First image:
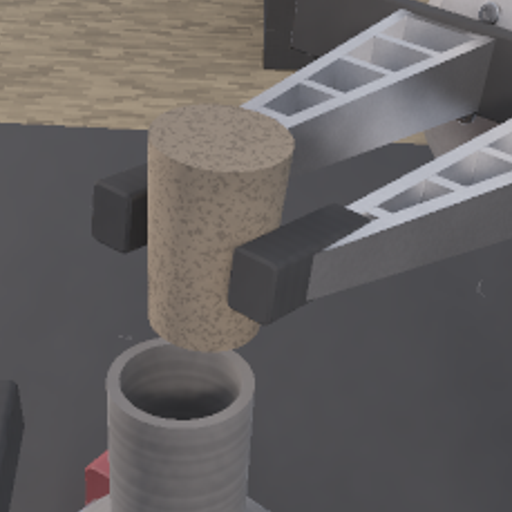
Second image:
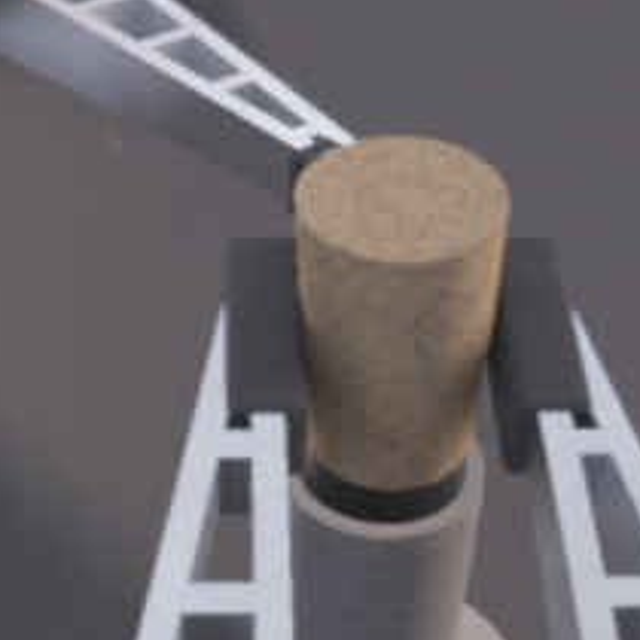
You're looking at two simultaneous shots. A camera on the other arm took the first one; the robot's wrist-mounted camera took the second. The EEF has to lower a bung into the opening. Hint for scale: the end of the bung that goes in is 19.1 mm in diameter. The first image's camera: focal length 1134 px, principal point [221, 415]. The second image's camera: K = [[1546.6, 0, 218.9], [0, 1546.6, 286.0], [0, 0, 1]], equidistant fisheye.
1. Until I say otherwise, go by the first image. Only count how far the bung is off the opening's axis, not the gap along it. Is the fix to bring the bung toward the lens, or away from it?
Toward the lens, 3.7 mm.
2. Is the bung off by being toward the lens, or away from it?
Away from the lens, 3.7 mm.
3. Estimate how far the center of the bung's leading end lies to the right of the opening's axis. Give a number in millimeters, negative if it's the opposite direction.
3.4
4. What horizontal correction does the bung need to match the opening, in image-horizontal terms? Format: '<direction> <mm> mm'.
left 3.4 mm
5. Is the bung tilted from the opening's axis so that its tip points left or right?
Left
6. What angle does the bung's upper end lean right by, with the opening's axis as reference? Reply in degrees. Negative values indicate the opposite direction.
3
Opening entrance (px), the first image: [180, 380]
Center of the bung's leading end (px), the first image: [204, 318]
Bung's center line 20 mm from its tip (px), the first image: [215, 204]
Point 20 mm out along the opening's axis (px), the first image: [183, 273]
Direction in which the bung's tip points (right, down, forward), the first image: [-0.09, 0.76, 0.64]
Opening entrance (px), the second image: [381, 462]
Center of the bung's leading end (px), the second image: [389, 431]
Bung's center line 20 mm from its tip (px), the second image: [397, 284]
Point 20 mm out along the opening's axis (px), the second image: [395, 324]
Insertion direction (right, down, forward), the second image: [0.00, 0.79, 0.61]
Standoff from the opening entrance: 9.4 mm
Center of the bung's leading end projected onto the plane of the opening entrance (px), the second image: [383, 493]
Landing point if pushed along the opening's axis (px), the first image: [202, 366]
